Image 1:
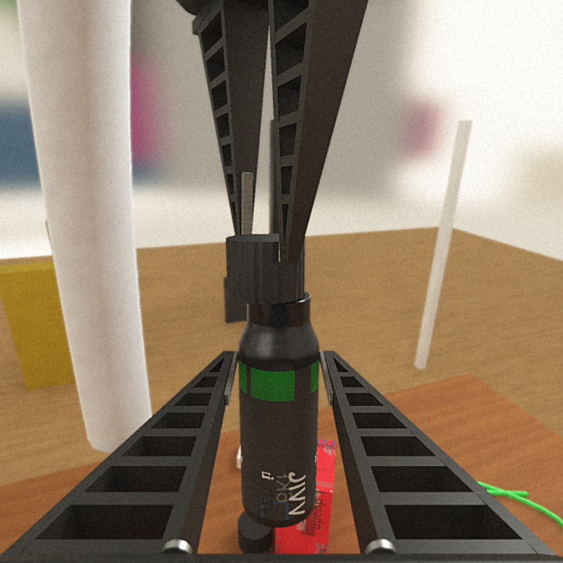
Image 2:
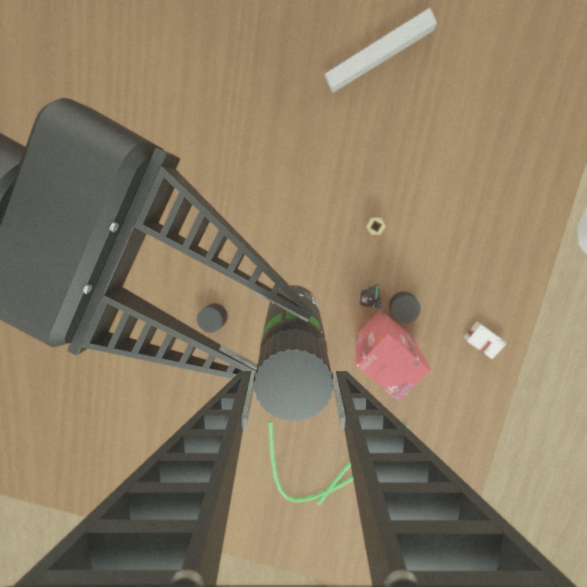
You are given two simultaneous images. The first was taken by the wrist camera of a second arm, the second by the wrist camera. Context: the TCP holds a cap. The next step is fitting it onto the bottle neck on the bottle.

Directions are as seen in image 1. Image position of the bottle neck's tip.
[278, 294]
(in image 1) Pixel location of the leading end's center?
[266, 293]
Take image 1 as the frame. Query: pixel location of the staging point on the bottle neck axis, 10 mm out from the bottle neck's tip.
[278, 271]
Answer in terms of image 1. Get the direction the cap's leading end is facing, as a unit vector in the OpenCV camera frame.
[0.00, 0.97, 0.23]
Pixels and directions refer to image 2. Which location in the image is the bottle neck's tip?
[293, 372]
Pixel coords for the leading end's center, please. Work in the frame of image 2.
[293, 361]
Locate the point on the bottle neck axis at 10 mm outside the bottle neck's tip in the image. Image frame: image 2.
[293, 382]
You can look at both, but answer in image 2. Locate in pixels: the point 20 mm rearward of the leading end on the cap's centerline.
[293, 382]
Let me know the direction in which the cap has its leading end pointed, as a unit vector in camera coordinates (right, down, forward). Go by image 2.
[0.01, -0.26, 0.97]
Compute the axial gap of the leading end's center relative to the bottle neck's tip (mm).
1.1 mm
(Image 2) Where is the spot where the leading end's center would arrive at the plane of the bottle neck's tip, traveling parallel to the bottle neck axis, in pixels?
[293, 360]
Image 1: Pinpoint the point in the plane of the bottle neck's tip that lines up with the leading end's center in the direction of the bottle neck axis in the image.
[266, 296]
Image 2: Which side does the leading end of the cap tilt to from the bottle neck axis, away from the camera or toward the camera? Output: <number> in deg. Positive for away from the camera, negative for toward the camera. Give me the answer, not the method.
0
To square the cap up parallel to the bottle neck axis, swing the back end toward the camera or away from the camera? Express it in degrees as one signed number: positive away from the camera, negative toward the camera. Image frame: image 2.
0
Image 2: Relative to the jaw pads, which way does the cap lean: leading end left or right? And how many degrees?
0°
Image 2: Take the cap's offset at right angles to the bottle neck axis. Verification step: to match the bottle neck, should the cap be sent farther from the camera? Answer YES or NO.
YES
